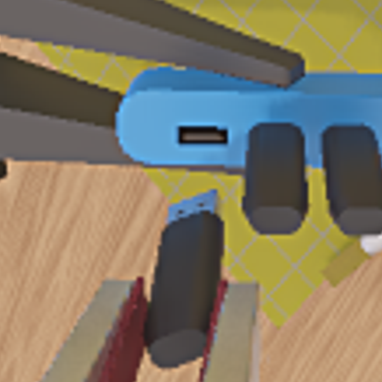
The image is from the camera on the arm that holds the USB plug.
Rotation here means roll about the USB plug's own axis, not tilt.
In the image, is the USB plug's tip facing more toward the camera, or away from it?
Away

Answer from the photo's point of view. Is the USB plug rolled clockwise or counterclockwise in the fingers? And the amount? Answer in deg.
Counterclockwise, 21°

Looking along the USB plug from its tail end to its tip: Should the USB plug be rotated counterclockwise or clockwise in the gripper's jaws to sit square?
Clockwise
